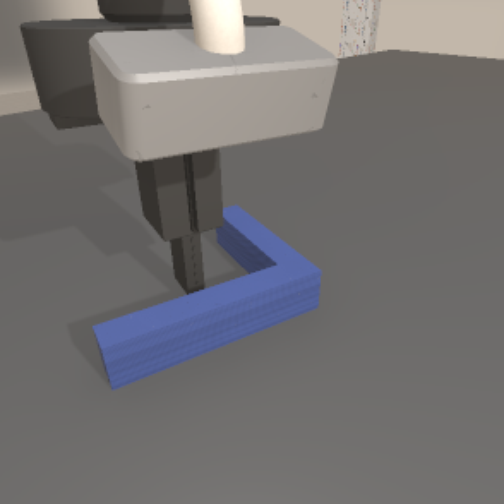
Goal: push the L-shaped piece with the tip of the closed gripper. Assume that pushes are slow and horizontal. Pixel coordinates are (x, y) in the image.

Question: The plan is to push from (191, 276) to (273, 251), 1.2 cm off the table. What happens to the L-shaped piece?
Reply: It slides, and turns clockwise by about 5° (seen from above).

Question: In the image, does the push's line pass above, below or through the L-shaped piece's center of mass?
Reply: Above it

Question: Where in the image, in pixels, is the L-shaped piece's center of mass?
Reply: (235, 284)
